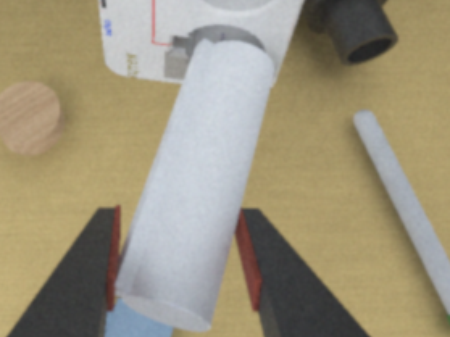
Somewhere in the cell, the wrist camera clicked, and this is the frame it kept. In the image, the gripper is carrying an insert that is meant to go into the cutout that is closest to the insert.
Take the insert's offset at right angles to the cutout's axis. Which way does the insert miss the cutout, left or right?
right

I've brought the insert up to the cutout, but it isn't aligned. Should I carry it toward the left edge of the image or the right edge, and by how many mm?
The left edge, 5 mm

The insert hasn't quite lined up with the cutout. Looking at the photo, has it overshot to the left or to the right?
It has overshot to the right.

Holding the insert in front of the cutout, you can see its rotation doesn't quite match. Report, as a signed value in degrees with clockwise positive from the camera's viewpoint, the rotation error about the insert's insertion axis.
+22 degrees

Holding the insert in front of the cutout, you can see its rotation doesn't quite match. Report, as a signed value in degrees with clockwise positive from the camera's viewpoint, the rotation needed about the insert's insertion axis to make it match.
-22 degrees

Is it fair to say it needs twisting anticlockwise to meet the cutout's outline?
Yes

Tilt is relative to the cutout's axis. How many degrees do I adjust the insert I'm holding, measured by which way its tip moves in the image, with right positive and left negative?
-10°

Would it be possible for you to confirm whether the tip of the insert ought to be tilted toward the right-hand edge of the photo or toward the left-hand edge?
It ought to be tilted toward the left-hand edge.

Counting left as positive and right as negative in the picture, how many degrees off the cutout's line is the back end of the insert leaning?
10°

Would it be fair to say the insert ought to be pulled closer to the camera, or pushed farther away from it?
pulled

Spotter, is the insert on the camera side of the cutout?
No

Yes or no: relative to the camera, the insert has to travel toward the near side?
Yes
